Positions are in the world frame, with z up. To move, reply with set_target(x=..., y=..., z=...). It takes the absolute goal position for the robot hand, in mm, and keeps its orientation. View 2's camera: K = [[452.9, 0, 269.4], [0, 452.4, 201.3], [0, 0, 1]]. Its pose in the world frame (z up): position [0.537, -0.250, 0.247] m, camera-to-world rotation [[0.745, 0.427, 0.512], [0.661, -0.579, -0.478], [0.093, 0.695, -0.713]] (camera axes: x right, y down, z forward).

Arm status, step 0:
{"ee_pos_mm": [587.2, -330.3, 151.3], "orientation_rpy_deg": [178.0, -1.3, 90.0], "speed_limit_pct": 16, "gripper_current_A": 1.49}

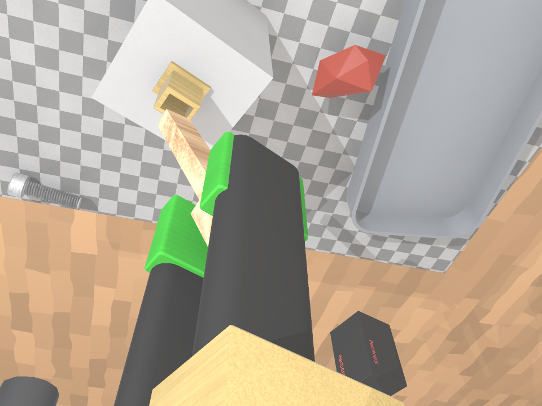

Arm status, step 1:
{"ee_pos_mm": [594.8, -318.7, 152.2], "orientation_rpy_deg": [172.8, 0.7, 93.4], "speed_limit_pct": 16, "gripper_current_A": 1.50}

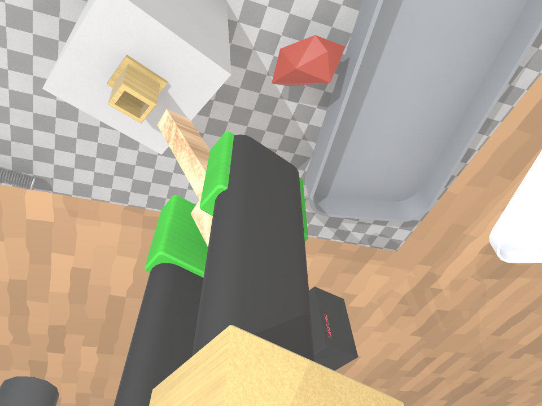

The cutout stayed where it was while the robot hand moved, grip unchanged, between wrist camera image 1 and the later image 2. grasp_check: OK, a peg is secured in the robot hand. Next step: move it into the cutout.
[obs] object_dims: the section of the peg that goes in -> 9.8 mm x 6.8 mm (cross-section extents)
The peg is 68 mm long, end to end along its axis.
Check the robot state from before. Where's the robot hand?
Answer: [594.8, -318.7, 152.2]
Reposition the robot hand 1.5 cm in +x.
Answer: set_target(x=609.8, y=-318.7, z=152.2)
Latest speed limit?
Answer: 16%
